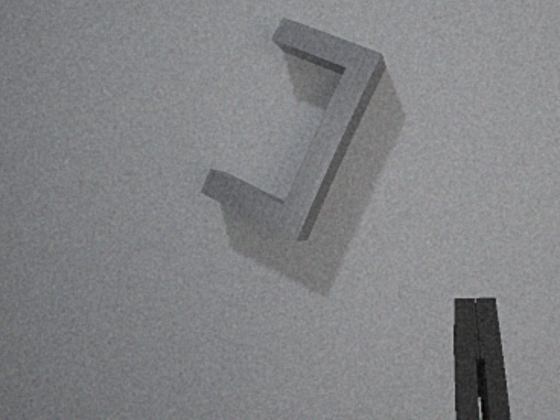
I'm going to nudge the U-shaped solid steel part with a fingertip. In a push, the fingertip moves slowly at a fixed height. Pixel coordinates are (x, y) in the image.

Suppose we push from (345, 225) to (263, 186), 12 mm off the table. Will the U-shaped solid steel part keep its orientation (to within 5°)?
No
